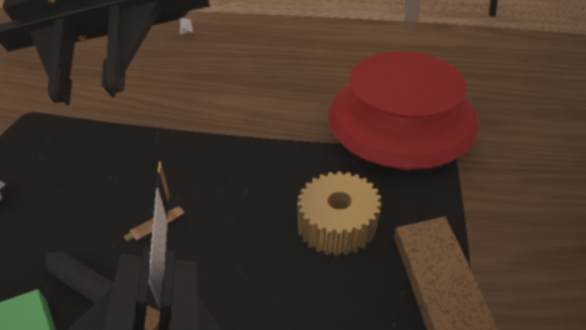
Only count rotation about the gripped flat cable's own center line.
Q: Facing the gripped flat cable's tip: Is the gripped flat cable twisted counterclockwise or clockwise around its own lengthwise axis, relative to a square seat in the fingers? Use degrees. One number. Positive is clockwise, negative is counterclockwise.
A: 15

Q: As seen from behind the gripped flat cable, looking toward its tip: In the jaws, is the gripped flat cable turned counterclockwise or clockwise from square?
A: Counterclockwise

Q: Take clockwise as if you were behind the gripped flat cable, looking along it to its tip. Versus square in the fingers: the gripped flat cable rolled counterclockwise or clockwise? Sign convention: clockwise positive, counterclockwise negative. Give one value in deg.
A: -15
